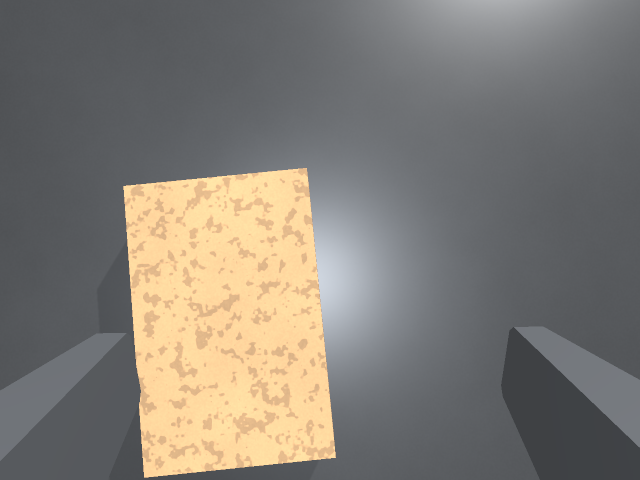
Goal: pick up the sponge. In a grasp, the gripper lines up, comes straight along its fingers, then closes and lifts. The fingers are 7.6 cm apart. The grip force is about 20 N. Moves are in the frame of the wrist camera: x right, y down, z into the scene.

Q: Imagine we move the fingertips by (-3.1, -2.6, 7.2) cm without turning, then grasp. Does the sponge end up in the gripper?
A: Yes.
